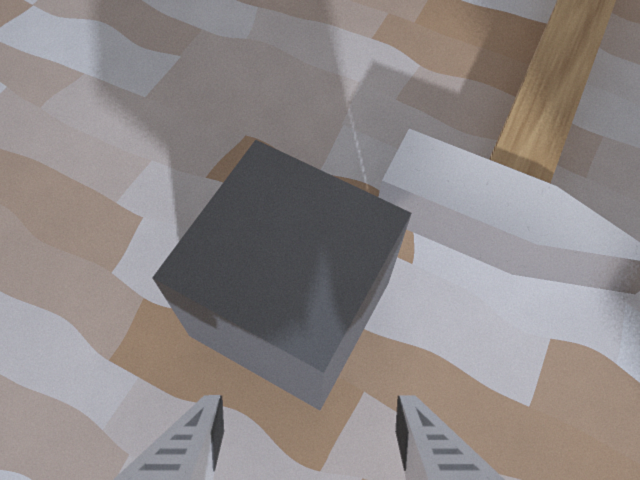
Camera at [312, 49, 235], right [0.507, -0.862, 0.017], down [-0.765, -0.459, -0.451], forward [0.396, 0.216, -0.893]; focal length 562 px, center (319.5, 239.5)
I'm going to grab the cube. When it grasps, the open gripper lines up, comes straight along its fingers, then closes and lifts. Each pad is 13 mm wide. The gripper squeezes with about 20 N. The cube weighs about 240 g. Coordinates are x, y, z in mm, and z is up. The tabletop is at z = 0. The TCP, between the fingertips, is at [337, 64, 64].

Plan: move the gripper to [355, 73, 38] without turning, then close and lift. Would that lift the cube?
No.
